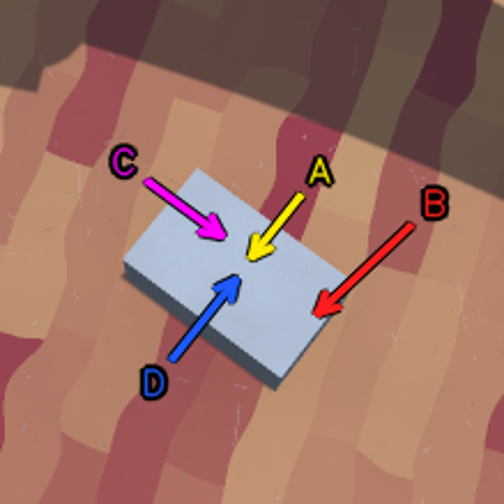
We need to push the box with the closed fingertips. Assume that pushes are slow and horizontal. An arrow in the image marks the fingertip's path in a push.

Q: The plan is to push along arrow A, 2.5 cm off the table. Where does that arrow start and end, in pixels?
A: From [300, 196] to [252, 256]

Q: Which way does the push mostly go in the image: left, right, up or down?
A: down

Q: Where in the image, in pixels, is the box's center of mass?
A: [236, 281]

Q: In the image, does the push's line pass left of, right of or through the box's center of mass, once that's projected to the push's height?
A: Through it

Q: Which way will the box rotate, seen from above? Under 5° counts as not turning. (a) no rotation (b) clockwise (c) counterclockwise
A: a
